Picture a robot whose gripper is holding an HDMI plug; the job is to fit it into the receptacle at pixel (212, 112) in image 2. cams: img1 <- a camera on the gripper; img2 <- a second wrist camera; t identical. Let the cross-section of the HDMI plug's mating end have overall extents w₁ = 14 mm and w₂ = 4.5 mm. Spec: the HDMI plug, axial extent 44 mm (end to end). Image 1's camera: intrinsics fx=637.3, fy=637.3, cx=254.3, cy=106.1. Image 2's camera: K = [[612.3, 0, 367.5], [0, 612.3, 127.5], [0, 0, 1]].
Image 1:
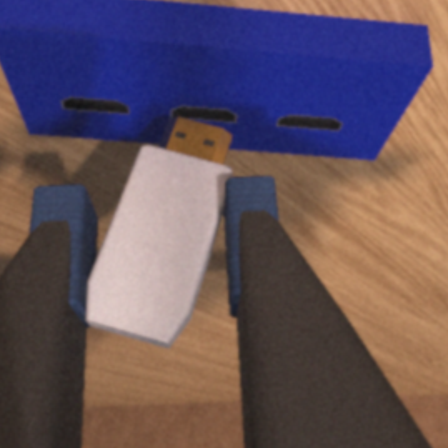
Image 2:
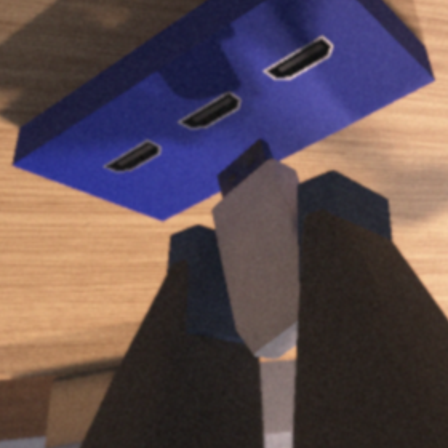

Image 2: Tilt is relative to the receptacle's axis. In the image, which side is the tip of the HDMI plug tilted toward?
Left

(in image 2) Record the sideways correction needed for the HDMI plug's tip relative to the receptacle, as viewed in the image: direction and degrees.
Right, 9°

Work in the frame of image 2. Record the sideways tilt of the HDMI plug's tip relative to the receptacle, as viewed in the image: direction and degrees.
Left, 9°

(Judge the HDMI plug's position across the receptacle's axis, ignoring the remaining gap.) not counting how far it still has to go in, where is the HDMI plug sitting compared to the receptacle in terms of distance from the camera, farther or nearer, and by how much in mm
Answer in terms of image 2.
farther, 6.7 mm

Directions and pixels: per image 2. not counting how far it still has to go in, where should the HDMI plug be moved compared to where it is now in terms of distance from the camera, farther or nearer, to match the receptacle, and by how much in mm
nearer, 6.7 mm

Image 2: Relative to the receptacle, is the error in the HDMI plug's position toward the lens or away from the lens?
Away from the lens

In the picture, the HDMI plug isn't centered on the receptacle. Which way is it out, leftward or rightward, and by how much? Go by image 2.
Rightward, 6.7 mm

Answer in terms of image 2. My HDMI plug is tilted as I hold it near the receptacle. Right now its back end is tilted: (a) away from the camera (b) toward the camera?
b
